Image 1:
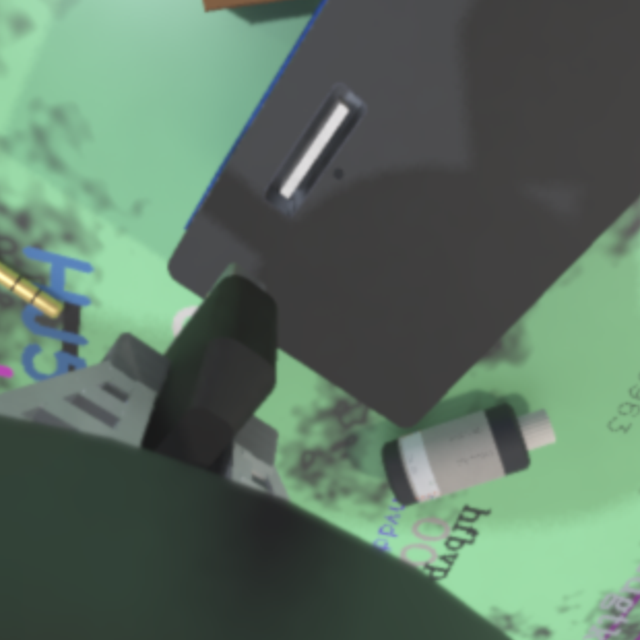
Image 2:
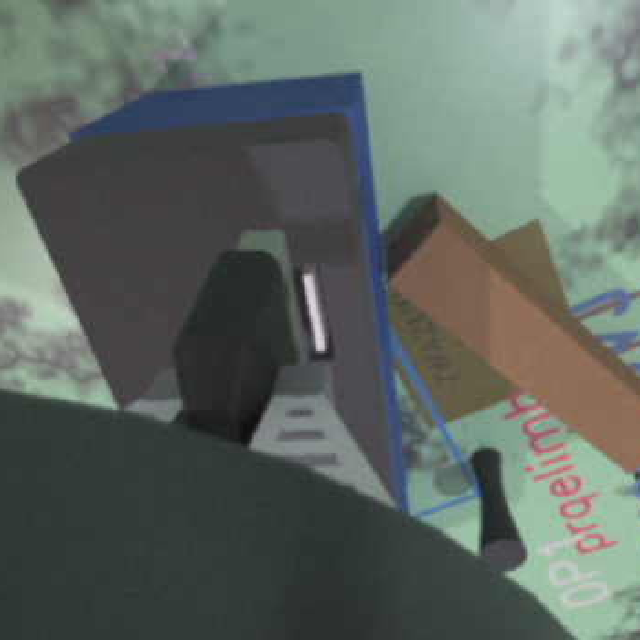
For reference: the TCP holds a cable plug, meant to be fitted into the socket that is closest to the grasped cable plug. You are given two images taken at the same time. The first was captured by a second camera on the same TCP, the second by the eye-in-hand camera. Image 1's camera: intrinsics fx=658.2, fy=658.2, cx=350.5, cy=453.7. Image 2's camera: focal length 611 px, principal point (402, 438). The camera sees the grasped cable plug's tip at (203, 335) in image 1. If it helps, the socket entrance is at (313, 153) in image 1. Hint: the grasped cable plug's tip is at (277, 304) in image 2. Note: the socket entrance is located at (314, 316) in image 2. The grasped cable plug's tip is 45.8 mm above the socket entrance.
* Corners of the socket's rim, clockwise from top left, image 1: (338, 81), (367, 107), (290, 217), (262, 196)
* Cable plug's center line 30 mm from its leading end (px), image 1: (179, 431)
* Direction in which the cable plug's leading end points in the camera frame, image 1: [-0.09, -0.55, 0.83]
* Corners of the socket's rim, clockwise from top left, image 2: (290, 267), (319, 264), (336, 360), (309, 362)
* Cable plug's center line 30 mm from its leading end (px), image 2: (242, 420)
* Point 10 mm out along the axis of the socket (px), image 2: (309, 335)
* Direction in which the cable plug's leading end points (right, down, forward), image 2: [0.00, -0.67, 0.74]
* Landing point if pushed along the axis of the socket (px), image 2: (307, 216)
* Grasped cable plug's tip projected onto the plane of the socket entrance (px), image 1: (235, 242)
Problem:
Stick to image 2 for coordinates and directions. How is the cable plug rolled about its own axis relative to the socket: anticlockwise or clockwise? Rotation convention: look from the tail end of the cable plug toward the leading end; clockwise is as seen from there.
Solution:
Clockwise
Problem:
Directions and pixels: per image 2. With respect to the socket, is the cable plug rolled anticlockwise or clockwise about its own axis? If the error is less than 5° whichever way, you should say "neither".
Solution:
neither
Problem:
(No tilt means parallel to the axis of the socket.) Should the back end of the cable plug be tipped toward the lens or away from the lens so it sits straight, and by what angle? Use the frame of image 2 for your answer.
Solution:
Toward the lens, 4°
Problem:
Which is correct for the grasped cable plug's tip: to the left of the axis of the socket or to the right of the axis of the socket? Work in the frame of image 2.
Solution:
Left
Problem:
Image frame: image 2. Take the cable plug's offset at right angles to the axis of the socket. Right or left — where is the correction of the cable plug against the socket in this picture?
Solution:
Right
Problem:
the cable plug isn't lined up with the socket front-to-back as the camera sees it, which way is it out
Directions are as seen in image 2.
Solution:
forward, toward the camera
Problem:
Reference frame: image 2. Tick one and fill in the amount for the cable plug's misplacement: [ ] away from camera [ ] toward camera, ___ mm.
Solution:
Toward camera, 23.8 mm
